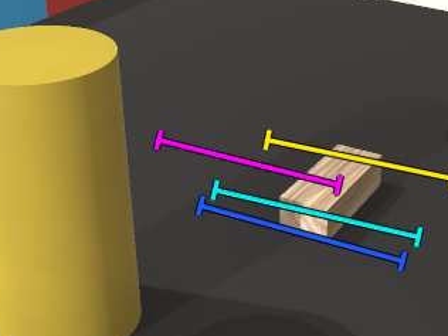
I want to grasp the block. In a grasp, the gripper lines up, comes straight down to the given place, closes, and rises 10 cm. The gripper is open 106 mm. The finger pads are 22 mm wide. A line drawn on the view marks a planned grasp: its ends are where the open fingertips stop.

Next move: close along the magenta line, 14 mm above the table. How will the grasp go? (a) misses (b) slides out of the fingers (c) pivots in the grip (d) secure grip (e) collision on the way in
e
